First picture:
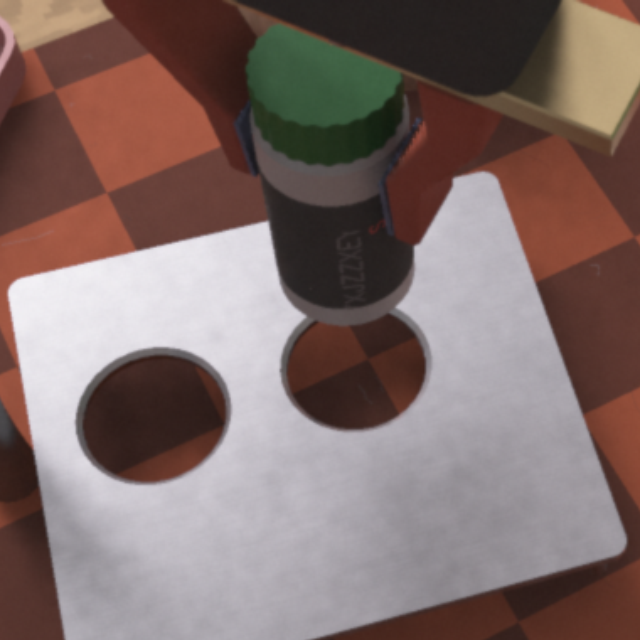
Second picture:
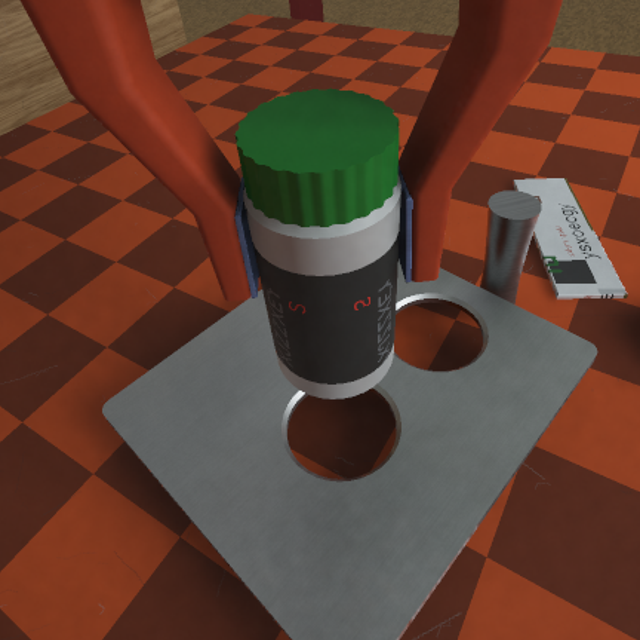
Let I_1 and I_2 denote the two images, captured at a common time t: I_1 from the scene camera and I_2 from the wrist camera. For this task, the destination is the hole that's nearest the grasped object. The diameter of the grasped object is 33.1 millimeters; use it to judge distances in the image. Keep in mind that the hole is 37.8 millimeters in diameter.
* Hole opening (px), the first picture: (356, 364)
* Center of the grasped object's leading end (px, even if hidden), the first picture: (347, 273)
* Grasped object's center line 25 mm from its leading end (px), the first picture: (340, 209)
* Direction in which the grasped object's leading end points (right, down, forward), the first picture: [-0.03, 0.50, 0.87]
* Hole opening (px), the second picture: (340, 423)
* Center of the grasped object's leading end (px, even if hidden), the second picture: (335, 351)
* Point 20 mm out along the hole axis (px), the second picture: (337, 388)
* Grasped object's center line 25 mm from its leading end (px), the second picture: (330, 292)
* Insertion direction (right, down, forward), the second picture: [0.08, 0.75, 0.65]
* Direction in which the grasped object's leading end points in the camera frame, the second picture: [0.07, 0.72, 0.69]
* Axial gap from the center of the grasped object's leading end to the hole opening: 41 mm
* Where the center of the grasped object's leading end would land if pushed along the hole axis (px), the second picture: (343, 430)
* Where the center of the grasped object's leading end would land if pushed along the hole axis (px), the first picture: (359, 355)
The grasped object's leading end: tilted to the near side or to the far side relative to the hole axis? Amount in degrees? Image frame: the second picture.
Far side, 3 degrees
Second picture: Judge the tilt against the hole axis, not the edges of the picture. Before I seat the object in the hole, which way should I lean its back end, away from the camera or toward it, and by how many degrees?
Away from the camera, by 3 degrees.
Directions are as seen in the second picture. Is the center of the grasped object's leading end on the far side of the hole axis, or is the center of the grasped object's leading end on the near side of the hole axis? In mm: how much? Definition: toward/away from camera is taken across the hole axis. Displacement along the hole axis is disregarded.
Near side, 3 mm
